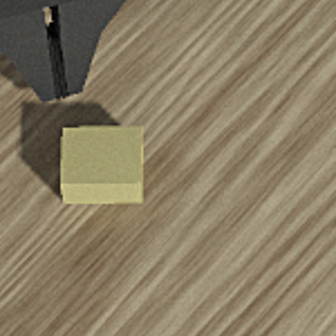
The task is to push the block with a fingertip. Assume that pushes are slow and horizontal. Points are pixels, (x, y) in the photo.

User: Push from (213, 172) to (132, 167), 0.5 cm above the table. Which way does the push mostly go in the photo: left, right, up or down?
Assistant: left

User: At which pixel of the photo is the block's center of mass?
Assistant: (102, 165)

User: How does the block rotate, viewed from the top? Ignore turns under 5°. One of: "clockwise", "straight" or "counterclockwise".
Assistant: straight
